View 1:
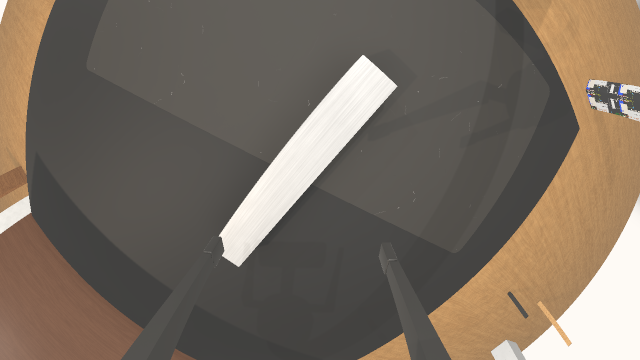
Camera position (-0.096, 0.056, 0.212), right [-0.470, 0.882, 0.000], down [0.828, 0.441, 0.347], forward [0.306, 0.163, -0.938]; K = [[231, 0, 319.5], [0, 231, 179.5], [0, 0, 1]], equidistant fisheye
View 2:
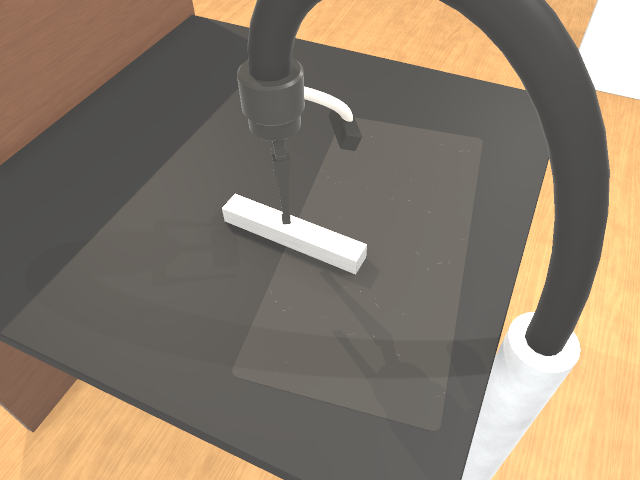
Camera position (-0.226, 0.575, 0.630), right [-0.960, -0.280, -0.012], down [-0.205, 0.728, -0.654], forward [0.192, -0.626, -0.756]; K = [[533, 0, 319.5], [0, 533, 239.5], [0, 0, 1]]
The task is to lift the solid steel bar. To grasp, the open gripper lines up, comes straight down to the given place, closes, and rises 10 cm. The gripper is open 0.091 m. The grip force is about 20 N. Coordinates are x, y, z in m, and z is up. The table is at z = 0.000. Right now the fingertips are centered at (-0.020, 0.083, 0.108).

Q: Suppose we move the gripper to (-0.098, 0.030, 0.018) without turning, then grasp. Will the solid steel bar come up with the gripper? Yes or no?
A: No

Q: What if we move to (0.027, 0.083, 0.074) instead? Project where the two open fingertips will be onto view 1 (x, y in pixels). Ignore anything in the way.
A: (223, 259) and (335, 266)

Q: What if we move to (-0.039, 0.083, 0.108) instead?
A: (231, 220) and (398, 225)

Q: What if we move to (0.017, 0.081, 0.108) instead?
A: (207, 278) and (342, 288)

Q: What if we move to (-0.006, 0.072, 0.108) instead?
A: (201, 250) and (349, 260)

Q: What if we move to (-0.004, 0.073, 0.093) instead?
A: (212, 240) and (347, 247)

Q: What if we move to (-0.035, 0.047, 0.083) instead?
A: (195, 180) and (335, 184)

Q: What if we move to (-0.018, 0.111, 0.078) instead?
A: (273, 238) and (398, 239)
